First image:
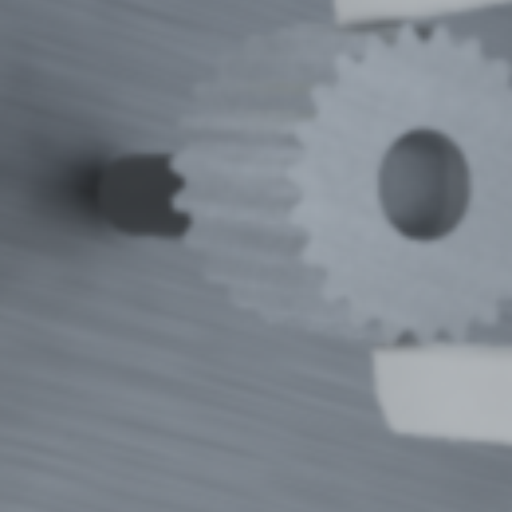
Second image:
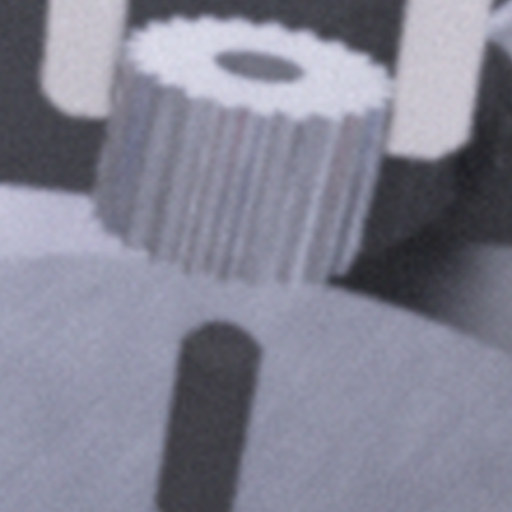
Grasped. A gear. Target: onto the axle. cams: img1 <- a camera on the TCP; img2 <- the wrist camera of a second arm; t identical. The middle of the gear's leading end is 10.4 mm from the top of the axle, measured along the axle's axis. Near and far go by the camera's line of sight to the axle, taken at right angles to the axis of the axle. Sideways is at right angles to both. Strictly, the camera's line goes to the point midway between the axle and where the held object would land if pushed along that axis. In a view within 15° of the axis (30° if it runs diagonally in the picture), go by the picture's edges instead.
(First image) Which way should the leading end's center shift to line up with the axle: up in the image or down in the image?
Down
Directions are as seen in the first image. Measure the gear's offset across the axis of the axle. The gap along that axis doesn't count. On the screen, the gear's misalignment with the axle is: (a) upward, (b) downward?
(a) upward
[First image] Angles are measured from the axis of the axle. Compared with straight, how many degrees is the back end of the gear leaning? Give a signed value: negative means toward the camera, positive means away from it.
+6°
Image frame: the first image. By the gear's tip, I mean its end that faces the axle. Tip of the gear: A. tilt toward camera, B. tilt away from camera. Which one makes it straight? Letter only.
B
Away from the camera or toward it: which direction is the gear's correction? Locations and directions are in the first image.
Toward the camera.
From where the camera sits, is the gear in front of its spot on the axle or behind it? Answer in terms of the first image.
behind
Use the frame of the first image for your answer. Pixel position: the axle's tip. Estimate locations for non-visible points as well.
(233, 197)
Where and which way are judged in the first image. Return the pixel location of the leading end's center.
(299, 174)
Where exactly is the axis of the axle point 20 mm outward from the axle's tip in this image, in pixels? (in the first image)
(350, 200)
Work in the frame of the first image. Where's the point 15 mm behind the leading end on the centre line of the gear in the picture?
(414, 184)
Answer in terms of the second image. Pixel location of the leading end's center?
(220, 228)
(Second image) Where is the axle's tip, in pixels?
(223, 331)
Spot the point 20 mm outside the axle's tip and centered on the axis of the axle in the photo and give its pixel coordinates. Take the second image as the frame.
(256, 144)
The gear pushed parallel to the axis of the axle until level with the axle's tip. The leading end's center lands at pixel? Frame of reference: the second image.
(204, 323)
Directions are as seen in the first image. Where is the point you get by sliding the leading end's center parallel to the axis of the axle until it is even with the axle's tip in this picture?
(241, 174)
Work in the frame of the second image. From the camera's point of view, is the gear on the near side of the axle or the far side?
The far side.
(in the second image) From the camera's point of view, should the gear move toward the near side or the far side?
Toward the near side.
